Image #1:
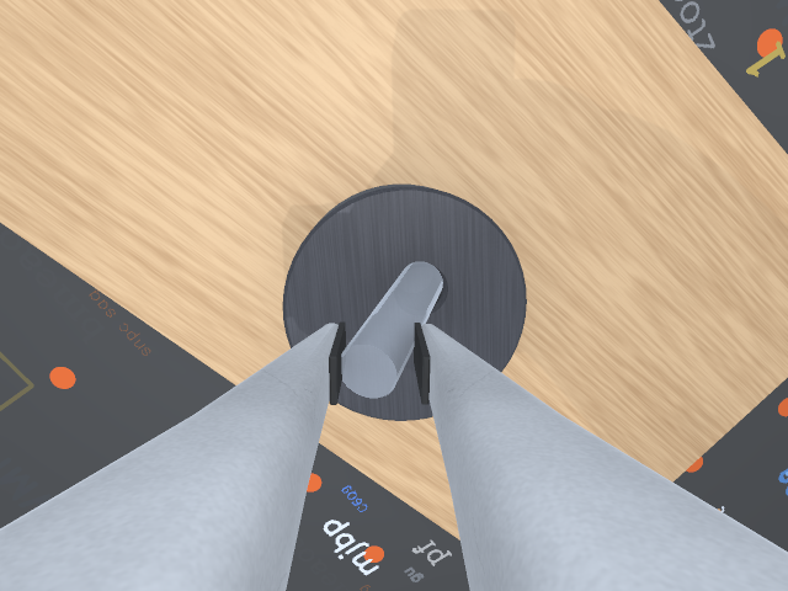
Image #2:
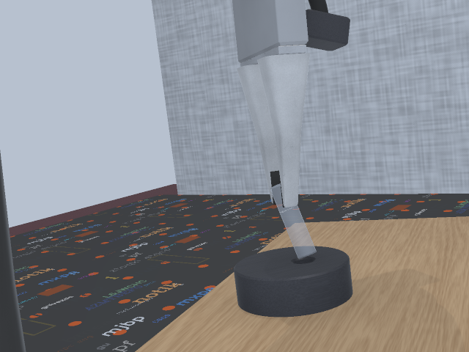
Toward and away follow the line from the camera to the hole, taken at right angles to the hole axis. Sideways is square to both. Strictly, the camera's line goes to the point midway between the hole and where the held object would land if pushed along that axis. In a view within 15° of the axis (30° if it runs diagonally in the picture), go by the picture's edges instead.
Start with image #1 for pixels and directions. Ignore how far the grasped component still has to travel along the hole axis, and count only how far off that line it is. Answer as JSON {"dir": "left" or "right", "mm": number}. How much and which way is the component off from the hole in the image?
{"dir": "right", "mm": 2.0}
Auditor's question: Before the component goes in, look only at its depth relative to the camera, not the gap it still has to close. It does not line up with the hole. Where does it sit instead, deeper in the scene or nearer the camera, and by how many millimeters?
Nearer the camera, 3.9 mm
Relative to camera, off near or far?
Near
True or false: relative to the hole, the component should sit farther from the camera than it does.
True
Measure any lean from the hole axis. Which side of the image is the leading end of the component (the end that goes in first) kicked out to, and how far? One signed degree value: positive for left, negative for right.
-22°
